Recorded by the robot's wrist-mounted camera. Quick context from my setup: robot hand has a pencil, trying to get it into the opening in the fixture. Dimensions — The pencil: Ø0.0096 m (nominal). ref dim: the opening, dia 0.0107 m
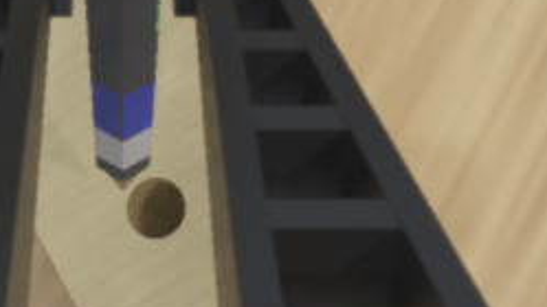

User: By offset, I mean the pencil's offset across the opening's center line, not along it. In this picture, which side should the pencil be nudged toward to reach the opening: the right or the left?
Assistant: It should be nudged toward the right.
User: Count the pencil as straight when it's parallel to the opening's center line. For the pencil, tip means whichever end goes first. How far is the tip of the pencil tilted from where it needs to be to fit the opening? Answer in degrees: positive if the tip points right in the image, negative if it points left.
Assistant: -13.7°
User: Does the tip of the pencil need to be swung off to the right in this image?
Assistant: Yes.
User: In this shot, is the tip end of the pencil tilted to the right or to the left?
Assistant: It's tilted to the left.
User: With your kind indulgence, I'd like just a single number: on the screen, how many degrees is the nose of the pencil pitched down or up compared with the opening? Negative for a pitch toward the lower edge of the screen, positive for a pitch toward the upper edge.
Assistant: -8.1°
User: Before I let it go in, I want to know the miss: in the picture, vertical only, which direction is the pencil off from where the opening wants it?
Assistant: Up
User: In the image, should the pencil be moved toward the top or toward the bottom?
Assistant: Bottom
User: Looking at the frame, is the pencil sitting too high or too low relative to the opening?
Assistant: Too high
